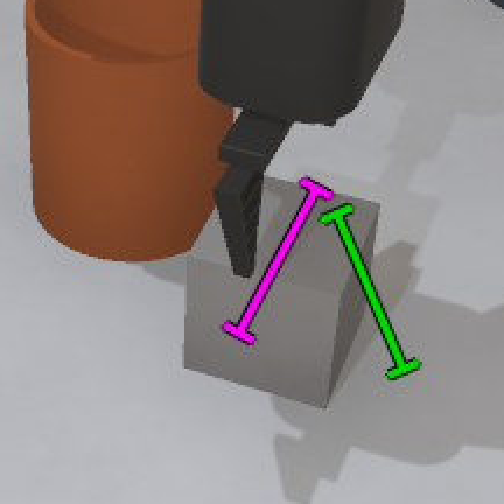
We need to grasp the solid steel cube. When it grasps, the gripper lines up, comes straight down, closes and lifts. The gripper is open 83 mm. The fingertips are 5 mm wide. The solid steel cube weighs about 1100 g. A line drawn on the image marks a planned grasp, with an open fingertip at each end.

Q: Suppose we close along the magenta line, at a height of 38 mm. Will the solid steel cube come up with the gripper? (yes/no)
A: yes
